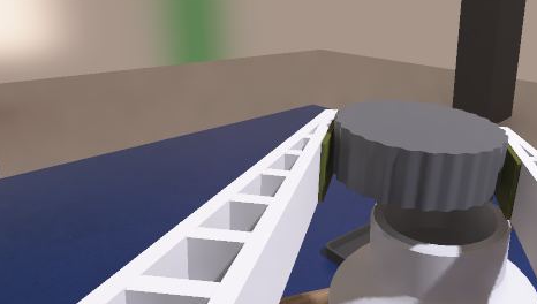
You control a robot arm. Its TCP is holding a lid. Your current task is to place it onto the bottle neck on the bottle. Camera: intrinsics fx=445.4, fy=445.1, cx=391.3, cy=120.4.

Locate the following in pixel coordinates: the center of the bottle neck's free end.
(440, 214)

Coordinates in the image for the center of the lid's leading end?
(414, 170)

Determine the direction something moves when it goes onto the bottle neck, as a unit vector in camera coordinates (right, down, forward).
[-0.04, 0.96, 0.28]

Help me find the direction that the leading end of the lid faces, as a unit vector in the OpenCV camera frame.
[-0.11, 0.95, 0.28]

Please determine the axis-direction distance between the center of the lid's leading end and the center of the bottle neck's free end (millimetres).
12

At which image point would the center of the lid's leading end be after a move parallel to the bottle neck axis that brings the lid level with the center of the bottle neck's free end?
(412, 211)

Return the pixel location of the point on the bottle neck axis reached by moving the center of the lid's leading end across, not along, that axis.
(443, 174)

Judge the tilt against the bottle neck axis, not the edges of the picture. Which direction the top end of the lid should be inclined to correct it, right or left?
It should be inclined to the left.

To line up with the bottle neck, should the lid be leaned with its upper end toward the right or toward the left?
Its upper end should be leaned toward the left.

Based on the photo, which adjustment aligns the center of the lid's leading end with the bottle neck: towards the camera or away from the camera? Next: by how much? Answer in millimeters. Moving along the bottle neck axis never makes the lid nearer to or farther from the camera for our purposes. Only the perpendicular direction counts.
0 mm

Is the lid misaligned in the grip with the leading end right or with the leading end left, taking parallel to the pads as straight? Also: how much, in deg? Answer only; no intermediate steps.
1 degree left
